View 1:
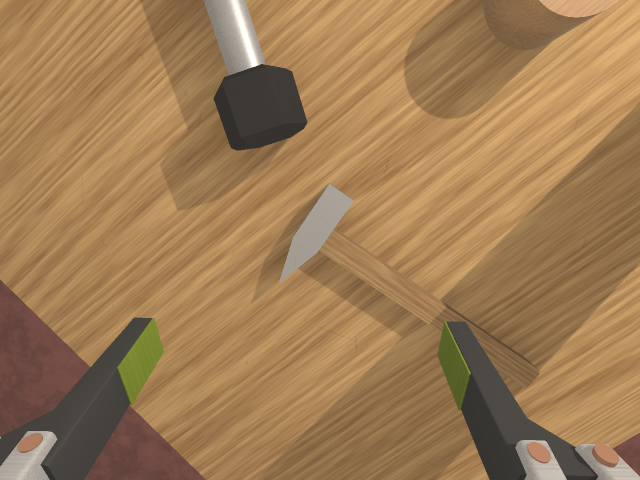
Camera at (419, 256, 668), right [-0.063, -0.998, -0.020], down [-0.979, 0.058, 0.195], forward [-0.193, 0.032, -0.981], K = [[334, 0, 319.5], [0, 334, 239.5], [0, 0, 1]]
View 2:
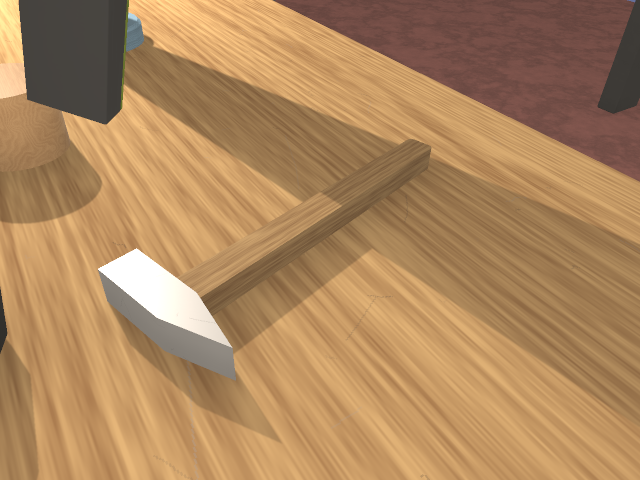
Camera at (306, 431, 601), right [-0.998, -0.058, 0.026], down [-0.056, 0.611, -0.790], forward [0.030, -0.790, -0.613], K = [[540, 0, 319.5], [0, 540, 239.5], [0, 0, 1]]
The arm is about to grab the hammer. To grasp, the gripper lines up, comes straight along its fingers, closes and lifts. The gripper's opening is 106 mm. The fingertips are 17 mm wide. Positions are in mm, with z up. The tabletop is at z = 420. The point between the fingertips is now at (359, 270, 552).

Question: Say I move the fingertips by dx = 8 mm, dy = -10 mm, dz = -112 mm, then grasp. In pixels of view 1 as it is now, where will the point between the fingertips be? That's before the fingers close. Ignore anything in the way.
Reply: (325, 248)

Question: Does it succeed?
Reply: No

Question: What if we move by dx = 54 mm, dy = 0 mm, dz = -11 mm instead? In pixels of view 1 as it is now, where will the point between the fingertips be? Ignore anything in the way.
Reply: (290, 190)

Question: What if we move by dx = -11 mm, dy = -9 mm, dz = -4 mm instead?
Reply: (325, 358)
